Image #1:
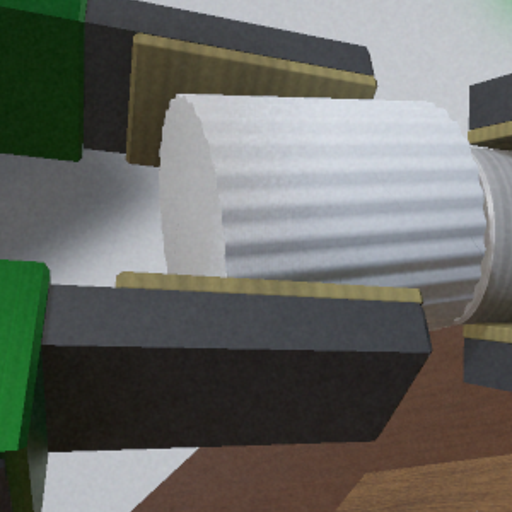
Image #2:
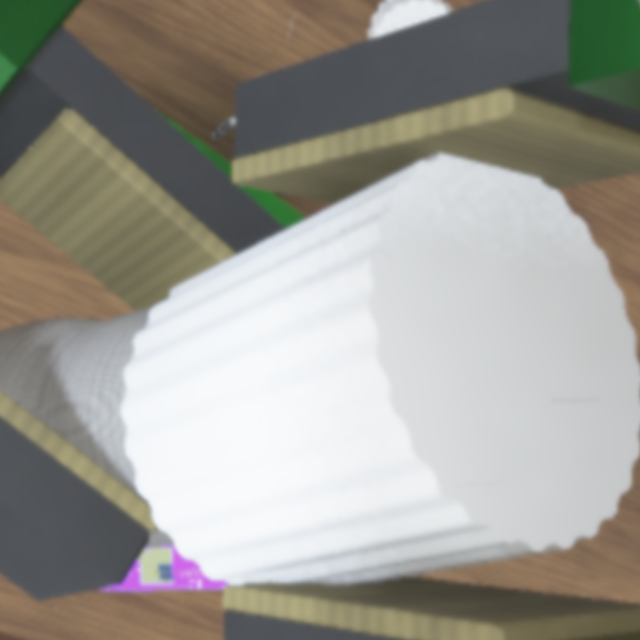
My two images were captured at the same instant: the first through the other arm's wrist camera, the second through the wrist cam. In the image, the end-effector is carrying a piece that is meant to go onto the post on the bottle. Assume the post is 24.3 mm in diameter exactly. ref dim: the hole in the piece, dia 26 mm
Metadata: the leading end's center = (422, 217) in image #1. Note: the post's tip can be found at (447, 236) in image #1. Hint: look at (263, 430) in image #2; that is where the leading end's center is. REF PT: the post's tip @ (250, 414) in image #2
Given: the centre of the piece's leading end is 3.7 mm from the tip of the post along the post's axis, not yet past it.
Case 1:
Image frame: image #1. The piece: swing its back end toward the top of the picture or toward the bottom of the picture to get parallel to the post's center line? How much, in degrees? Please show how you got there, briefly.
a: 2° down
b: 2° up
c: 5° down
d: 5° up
Leading end at (422, 217)
20 mm back along its center line: (275, 227)
If it were straight, that would be at (271, 212)
The difference has a component of 15.1 px toward the bottom of the picture
At about 8.38 px/mm, that's 15.1 / 8.38 = 1.8 mm
Its back end leans asin(1.8 / 20) = 5° that way, so its leading end points toward the top of the picture
So: d

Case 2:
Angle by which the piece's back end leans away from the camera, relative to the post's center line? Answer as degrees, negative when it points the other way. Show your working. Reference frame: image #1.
Leading end at (422, 217)
20 mm back along its center line: (275, 227)
If it were straight, that would be at (271, 212)
The difference has a component of 3.3 px nearer to the camera
At about 1.98 px/mm, that's 3.3 / 1.98 = 1.7 mm
Its back end leans asin(1.7 / 20) = 5° that way, so its leading end points further from the camera
So: -5

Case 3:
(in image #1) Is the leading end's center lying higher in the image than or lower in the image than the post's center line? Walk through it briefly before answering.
Leading end at (422, 217), post at (447, 236)
Gap along the axis ≈ 3.7 mm
Pushed straight on, it lands at (447, 218)
Its miss has a component of 17.4 px toward the top of the picture
Scale that way ≈ 7.39 px/mm
Offset = 17.4 / 7.39 = 2.4 mm
So: Higher
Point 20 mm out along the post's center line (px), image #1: (301, 232)
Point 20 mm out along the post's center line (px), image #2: (404, 391)
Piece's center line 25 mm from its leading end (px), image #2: (469, 361)
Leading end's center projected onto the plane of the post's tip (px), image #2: (238, 434)

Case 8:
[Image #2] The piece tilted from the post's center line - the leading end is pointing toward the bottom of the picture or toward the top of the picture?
Down

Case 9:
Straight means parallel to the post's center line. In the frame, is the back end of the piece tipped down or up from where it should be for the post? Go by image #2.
up

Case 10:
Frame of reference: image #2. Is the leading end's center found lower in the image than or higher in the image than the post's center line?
Lower

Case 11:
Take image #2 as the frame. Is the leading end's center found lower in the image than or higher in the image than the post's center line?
Lower
